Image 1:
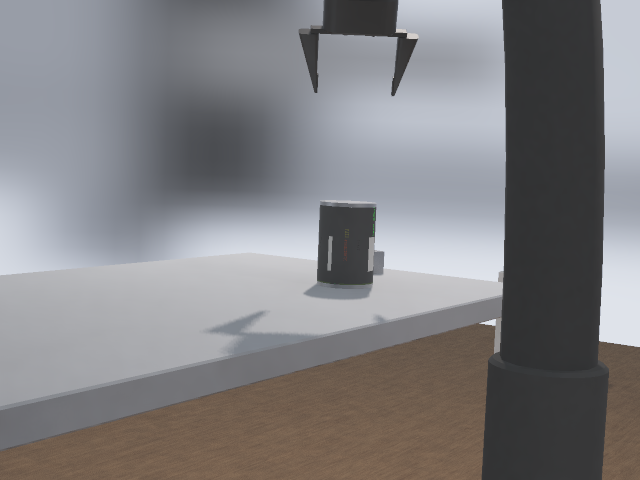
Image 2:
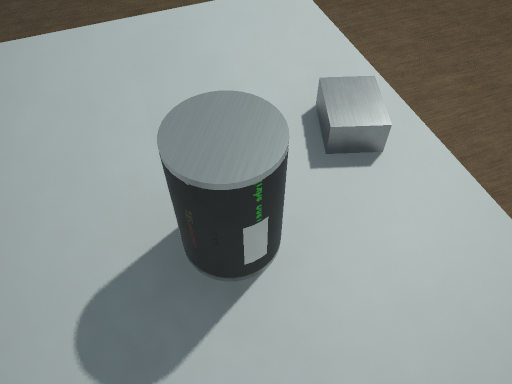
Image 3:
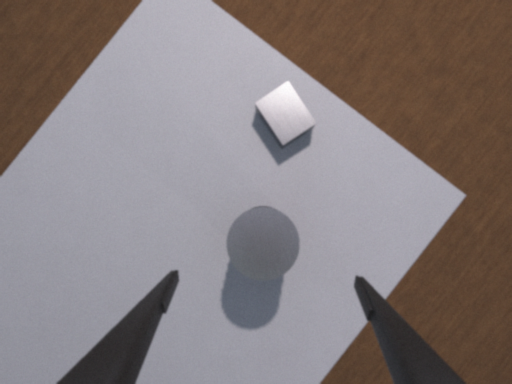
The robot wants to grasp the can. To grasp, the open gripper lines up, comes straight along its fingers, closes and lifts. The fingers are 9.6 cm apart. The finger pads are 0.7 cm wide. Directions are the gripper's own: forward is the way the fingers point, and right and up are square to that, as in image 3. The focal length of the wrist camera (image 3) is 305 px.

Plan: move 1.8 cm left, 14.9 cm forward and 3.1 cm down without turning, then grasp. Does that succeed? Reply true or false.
false

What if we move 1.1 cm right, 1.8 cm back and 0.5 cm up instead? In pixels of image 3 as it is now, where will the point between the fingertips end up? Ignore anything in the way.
(288, 295)
